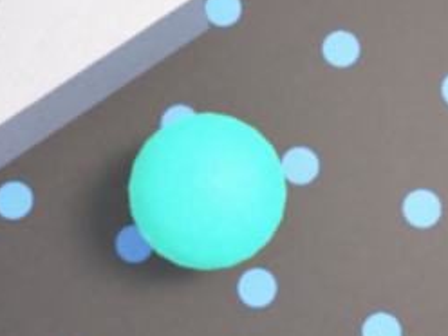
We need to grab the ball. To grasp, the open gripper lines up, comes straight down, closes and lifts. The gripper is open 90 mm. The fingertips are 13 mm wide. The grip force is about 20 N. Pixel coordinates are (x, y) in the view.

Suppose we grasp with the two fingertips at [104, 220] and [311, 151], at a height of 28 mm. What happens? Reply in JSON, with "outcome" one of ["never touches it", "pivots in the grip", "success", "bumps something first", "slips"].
{"outcome": "success"}
